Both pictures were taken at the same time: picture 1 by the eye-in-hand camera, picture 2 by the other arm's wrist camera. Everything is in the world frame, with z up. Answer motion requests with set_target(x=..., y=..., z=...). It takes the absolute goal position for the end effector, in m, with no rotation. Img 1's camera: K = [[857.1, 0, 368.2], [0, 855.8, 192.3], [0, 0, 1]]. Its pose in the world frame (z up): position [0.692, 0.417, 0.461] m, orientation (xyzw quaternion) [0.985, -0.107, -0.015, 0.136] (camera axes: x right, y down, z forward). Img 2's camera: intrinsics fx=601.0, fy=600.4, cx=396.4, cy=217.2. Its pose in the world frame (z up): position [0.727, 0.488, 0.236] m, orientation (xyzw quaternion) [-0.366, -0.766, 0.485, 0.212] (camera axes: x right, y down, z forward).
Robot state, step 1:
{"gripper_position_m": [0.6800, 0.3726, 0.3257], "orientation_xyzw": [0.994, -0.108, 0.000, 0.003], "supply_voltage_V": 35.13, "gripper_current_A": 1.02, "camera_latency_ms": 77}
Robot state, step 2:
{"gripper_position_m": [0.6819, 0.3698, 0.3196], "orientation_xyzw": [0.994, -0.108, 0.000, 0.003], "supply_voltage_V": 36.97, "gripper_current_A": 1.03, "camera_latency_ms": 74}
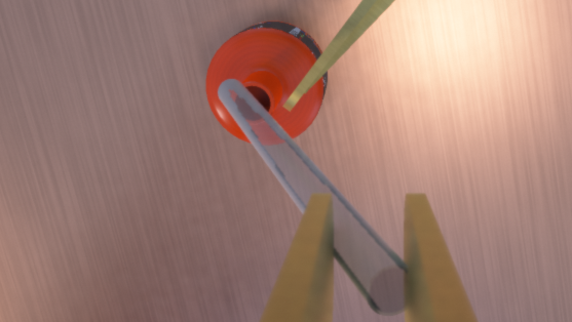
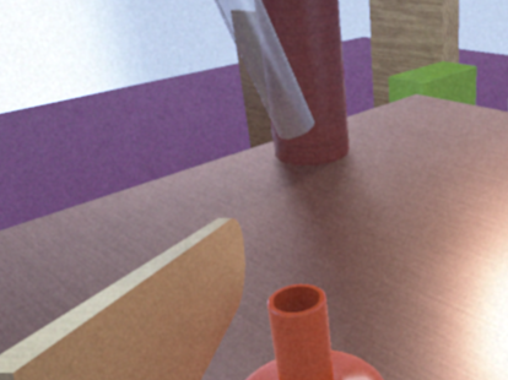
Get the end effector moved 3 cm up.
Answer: set_target(x=0.6819, y=0.3698, z=0.3496)
